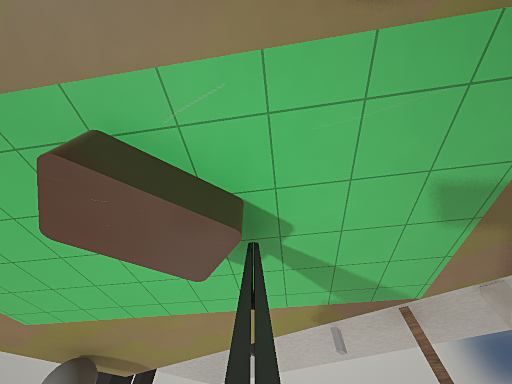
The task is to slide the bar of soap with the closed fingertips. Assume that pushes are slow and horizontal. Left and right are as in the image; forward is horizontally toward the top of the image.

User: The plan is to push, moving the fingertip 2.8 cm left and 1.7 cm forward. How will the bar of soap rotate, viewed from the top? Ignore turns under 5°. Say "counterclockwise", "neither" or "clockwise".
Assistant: neither
